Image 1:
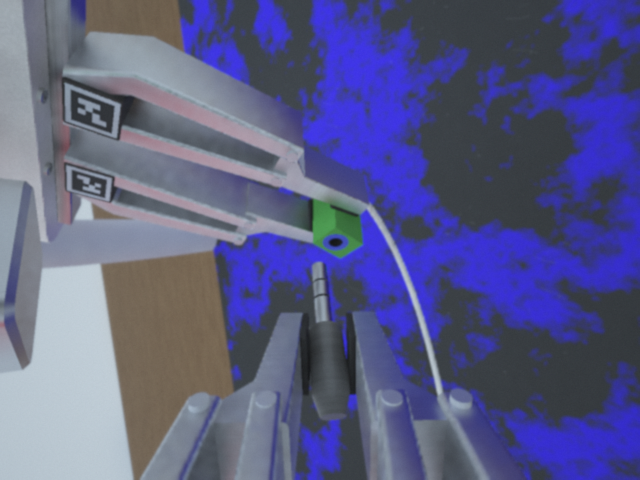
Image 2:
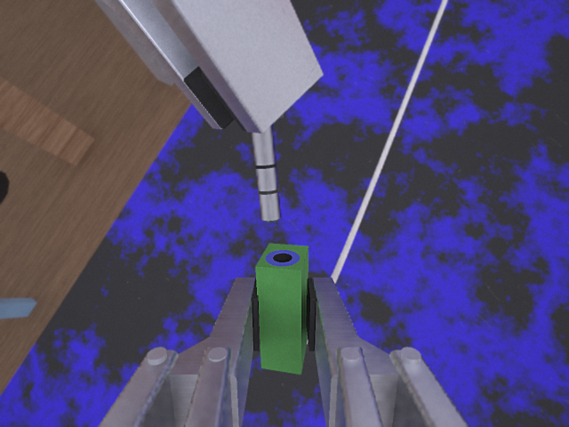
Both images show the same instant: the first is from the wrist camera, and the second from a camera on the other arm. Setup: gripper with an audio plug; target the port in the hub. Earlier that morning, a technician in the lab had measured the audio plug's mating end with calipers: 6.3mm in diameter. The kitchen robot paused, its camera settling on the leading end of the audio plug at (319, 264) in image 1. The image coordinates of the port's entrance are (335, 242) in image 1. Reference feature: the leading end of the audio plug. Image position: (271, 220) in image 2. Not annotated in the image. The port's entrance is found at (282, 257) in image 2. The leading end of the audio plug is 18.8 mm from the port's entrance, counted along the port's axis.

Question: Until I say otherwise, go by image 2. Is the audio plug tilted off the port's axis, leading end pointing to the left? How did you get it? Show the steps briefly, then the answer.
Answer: Leading end at (271, 220)
20 mm back along its center line: (264, 155)
If it were straight, that would be at (269, 155)
The difference has a component of 4.5 px to the left
At about 3.46 px/mm, that's 4.5 / 3.46 = 1.3 mm
Its tail end leans asin(1.3 / 20) = 4° that way, so its leading end points to the right
=> no

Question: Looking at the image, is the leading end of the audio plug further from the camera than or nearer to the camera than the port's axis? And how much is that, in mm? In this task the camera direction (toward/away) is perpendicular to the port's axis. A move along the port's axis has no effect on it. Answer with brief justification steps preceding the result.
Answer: Image 2: leading end at (271, 220), port at (282, 257)
Image 1: leading end at (319, 264), port at (335, 242)
Let g be the gap along the axis, d the offset away from image 2's camera, and s the offset to the right in image 2
s ≈ -3.3 mm
In image 2 it looks 11.5 mm out along the axis: 0.88 g + 0.47 d + 0.01 s = 11.5
In image 1 it looks -7.4 mm across the axis (right is positive): 0.85 d - 0.52 s = -7.4
Solving: g = 18.8 mm, d = -10.7 mm
=> nearer, 10.7 mm

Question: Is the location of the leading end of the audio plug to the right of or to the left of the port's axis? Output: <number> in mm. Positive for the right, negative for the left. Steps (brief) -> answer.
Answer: Leading end at (271, 220), port at (282, 257)
Gap along the axis ≈ 18.8 mm
Pushed straight in, it lands at (273, 273)
Its miss has a component of 9.6 px to the left
Scale that way ≈ 2.87 px/mm
Offset = 9.6 / 2.87 = 3.3 mm
=> -3.3

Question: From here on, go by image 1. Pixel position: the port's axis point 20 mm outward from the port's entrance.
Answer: (336, 277)

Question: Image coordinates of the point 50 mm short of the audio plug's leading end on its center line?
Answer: (330, 384)

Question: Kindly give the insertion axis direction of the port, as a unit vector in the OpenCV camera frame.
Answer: [0.00, -0.78, 0.63]

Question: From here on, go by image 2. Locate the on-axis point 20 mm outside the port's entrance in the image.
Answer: (281, 205)

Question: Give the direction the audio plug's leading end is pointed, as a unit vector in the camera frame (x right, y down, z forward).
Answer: [0.09, 0.96, 0.28]

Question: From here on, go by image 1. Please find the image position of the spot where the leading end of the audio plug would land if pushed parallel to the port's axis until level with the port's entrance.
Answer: (319, 231)

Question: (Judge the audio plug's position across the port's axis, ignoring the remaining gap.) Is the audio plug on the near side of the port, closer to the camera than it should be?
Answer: Yes

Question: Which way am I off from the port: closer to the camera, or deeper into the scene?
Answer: Closer to the camera.
